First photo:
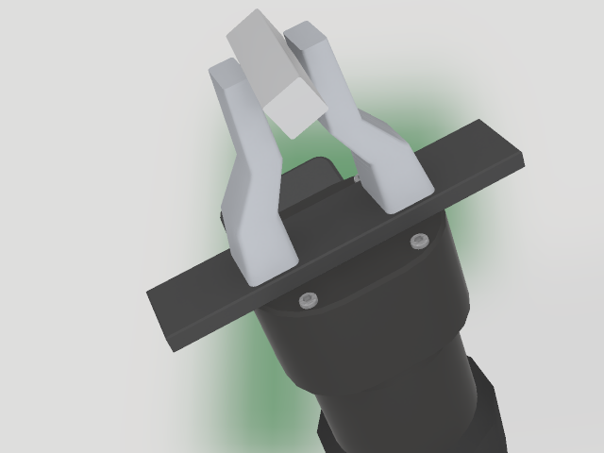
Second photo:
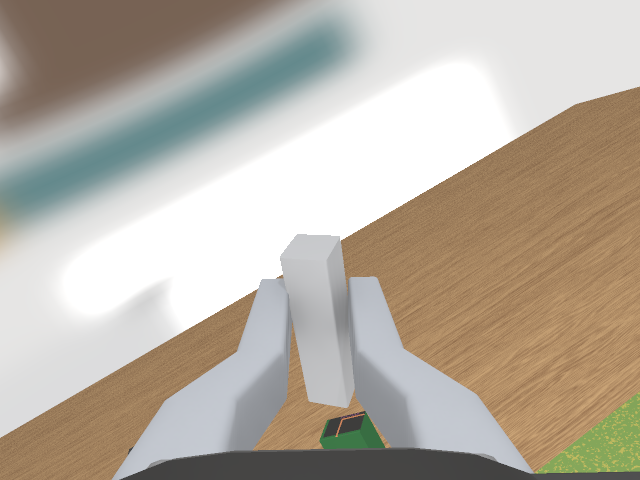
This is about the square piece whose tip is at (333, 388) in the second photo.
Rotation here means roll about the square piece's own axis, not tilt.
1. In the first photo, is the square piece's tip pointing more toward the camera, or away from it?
toward

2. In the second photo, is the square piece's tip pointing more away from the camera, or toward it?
away

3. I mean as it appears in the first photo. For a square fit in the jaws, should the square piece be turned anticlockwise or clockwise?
clockwise
